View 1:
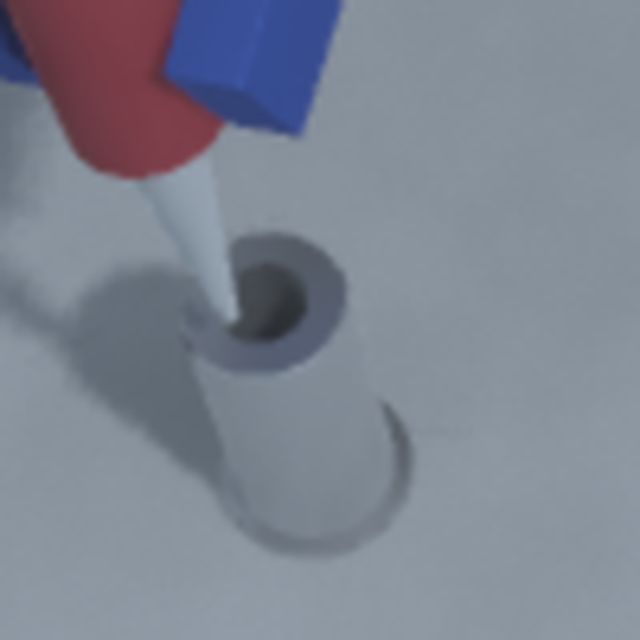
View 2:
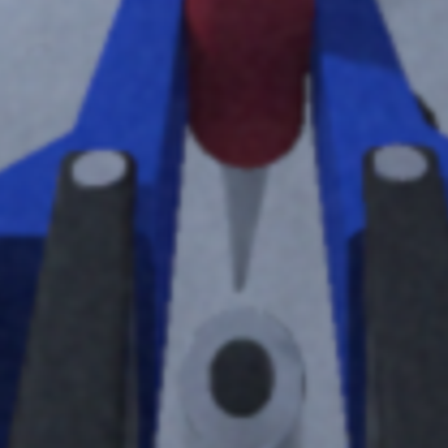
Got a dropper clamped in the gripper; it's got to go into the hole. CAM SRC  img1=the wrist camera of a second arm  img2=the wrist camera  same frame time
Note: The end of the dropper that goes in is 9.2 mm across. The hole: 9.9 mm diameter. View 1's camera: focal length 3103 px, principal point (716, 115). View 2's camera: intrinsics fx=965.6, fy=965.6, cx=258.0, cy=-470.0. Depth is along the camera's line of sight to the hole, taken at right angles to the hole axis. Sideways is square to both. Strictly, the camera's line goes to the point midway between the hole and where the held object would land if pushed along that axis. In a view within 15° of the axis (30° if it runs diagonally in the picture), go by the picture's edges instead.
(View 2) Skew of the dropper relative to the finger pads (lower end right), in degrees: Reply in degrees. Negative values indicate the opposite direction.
-2.1

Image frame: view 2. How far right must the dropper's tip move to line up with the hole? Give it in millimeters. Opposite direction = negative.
0.2

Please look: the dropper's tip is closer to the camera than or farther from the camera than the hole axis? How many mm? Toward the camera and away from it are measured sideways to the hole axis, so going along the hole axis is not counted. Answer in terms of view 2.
Farther, 6.8 mm

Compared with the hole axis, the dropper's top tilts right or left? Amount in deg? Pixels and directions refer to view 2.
Right, 2.1 deg

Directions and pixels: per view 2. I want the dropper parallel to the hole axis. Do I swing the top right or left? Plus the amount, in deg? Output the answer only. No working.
Left, 2.1 deg
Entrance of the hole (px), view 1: (262, 303)
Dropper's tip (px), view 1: (230, 314)
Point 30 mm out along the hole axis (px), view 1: (212, 151)
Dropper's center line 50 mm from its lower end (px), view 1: (115, 30)
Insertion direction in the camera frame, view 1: [0.04, 0.55, 0.83]
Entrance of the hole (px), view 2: (241, 376)
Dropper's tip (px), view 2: (238, 285)
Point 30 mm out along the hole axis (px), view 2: (239, 243)
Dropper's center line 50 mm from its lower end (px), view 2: (249, 44)
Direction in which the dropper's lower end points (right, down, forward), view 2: [-0.03, 0.92, 0.39]
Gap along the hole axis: 9.2 mm
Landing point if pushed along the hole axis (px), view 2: (239, 323)
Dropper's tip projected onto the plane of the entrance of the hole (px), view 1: (245, 358)

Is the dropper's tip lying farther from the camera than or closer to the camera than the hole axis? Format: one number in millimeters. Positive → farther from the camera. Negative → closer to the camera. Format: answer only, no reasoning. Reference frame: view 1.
-5.7

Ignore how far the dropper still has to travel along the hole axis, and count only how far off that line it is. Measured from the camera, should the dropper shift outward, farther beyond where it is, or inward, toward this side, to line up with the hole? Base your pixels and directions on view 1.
Outward

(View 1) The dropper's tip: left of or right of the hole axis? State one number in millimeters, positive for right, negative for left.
-3.6

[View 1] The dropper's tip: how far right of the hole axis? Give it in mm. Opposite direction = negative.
-3.6
